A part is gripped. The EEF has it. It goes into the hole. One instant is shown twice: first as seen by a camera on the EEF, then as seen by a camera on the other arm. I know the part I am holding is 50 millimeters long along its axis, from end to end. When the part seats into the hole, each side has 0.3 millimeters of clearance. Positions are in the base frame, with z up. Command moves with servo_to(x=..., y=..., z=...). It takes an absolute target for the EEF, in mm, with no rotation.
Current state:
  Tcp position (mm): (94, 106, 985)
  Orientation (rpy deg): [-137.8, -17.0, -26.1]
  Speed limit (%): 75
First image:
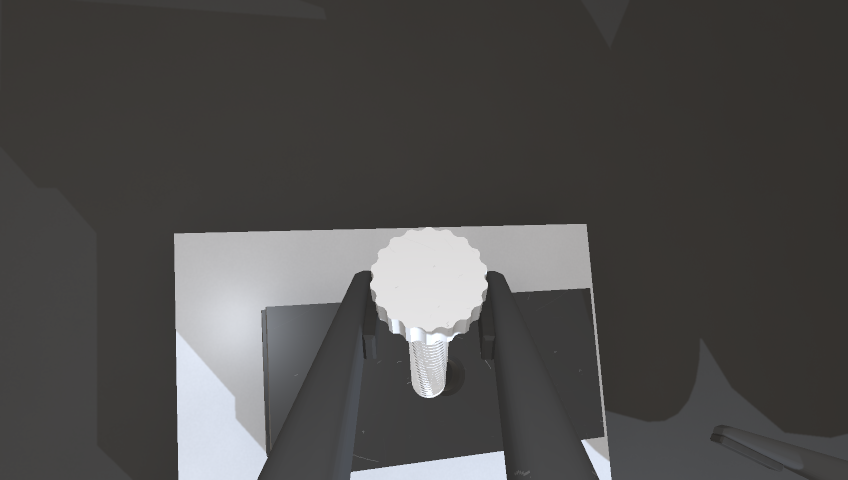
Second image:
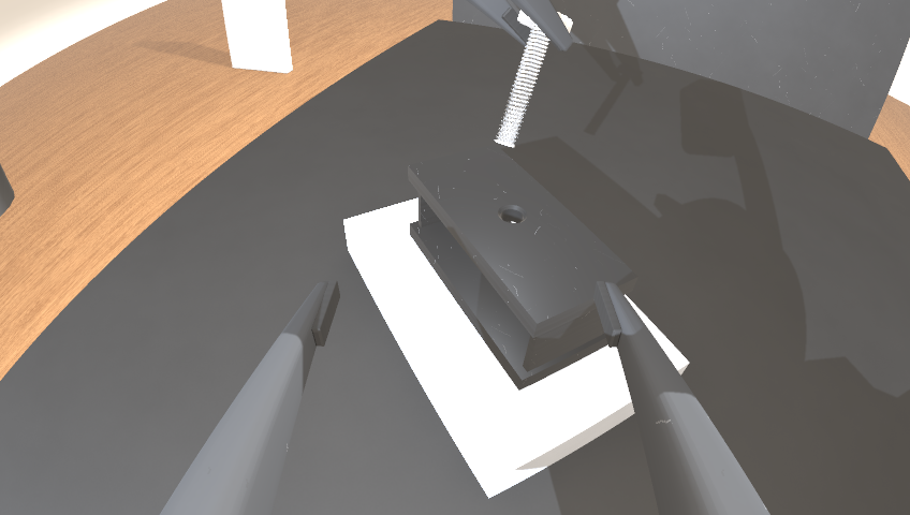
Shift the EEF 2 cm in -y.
servo_to(x=94, y=86, z=985)
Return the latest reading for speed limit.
75%
